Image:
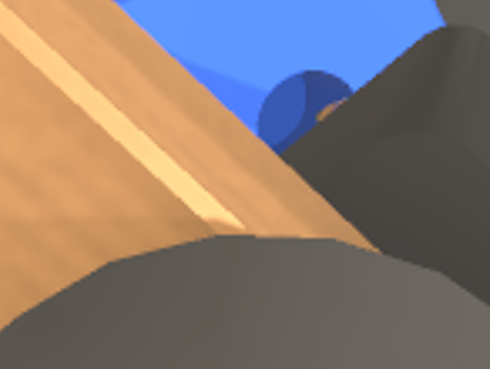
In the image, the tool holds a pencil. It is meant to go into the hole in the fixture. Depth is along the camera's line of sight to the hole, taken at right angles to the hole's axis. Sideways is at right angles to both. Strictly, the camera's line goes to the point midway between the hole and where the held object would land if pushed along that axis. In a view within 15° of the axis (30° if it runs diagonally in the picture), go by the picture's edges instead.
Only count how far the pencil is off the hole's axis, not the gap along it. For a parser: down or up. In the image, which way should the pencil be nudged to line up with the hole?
down
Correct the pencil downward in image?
Yes
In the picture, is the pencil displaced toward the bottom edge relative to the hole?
No
